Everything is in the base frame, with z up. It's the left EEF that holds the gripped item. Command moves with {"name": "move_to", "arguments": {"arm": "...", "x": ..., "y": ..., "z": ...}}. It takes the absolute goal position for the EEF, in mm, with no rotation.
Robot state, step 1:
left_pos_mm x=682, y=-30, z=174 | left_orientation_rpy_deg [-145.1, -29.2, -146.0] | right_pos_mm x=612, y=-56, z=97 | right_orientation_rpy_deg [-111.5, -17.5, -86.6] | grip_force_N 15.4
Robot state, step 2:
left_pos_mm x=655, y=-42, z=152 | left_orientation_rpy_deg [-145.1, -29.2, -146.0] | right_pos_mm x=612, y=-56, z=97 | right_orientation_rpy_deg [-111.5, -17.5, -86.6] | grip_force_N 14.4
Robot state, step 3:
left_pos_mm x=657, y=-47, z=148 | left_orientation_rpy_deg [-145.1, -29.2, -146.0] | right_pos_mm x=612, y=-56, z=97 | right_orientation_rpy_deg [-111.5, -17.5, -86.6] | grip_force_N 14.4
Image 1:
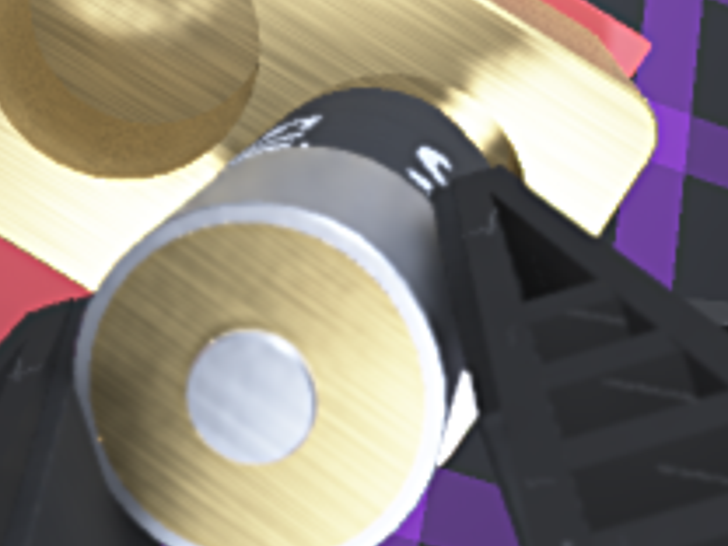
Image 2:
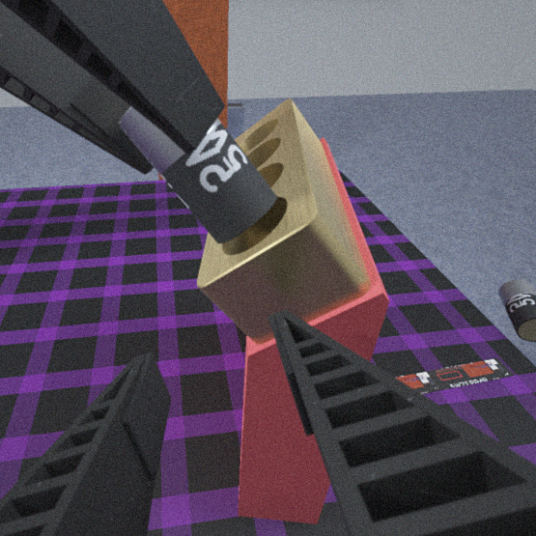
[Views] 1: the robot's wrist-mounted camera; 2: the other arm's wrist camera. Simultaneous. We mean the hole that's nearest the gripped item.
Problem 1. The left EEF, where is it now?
x=657, y=-47, z=148
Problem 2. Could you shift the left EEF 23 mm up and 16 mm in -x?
{"name": "move_to", "arguments": {"arm": "left", "x": 641, "y": -47, "z": 171}}
